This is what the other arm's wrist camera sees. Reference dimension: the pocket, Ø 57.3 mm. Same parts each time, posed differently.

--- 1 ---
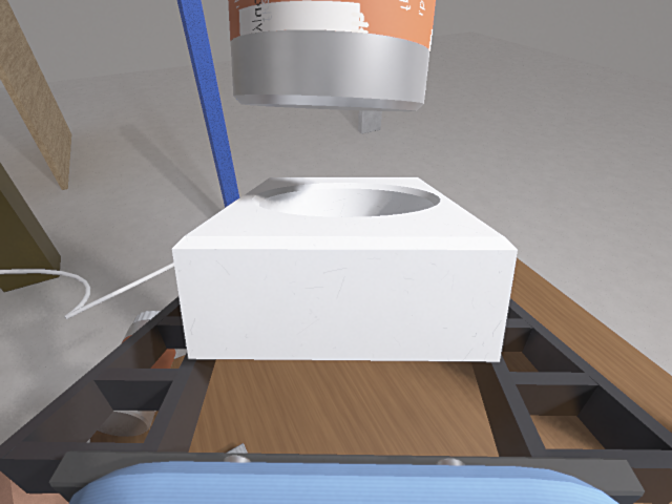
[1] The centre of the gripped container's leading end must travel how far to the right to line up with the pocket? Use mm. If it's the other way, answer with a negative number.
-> 5.3

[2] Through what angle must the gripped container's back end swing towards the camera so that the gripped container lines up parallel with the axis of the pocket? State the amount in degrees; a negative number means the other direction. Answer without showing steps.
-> -1

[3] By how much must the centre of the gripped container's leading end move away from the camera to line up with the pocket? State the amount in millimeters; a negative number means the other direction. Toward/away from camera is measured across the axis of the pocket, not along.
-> 4.3

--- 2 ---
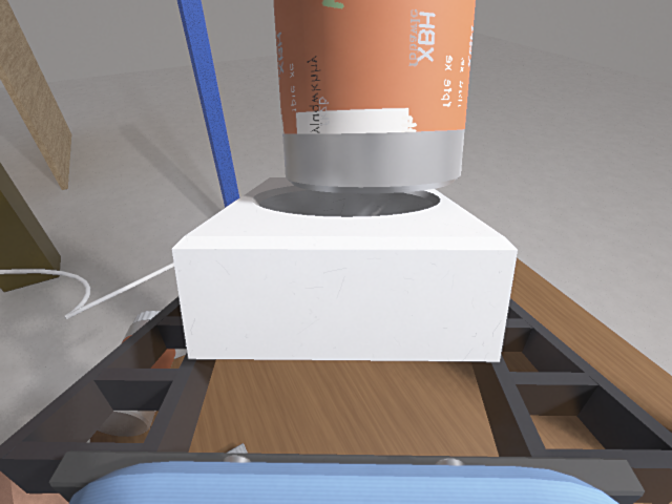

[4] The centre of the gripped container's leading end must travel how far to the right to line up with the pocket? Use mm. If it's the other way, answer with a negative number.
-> -8.3

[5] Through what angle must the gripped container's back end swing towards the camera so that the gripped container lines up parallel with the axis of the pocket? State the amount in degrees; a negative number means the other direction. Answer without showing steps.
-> 0

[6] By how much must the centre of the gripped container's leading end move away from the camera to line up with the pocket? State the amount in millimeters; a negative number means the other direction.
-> 0.8

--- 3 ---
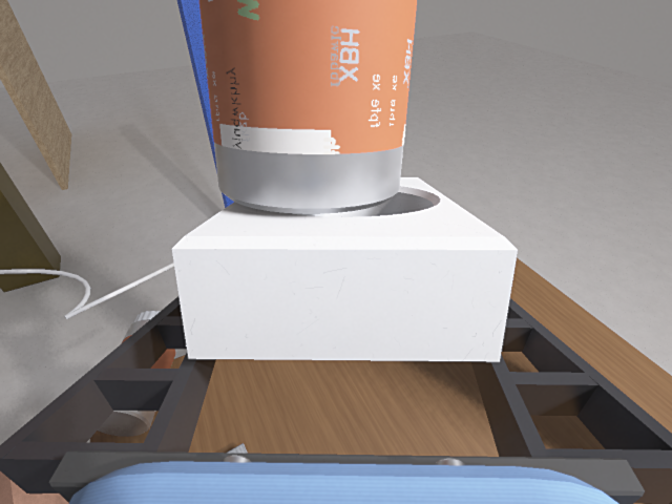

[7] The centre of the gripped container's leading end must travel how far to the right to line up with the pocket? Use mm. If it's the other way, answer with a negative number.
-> 11.4

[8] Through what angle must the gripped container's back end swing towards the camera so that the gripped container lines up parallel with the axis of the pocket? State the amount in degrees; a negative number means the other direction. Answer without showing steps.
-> -5

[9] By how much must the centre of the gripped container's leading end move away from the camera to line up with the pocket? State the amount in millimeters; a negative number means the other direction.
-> 5.7

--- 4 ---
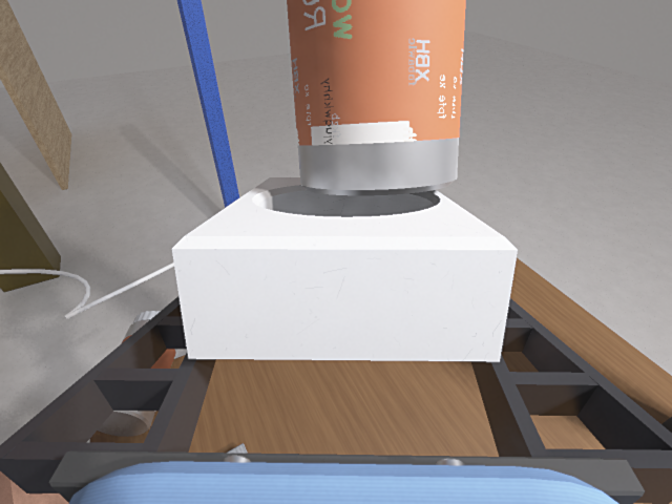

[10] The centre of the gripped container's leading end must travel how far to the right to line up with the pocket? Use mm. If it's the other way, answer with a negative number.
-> -10.7

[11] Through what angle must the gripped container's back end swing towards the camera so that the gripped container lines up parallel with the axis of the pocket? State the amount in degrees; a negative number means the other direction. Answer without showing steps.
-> 1

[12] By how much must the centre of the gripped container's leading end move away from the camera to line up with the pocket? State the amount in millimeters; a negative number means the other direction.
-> -13.1
